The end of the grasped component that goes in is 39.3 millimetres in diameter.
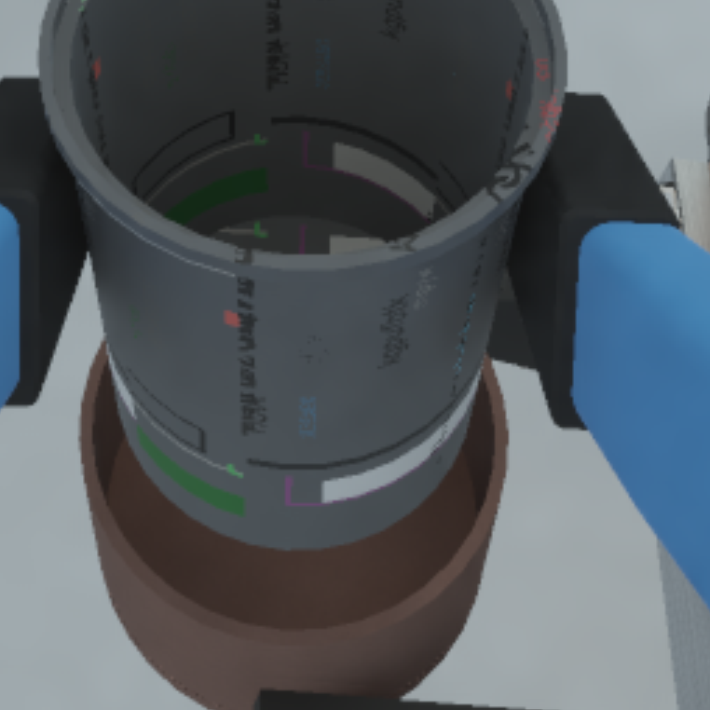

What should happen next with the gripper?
It's lined up and straight, so slide it straight in.

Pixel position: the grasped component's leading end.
(293, 367)

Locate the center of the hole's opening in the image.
(292, 417)

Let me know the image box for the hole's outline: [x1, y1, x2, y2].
[92, 242, 494, 629]

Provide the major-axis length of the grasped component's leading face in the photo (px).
358

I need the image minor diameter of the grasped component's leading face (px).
334

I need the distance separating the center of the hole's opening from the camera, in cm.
18.6 cm

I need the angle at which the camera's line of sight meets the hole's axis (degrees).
26

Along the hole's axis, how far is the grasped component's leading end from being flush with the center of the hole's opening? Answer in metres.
0.0117 m

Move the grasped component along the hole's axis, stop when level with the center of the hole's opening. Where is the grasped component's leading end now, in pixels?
(292, 417)
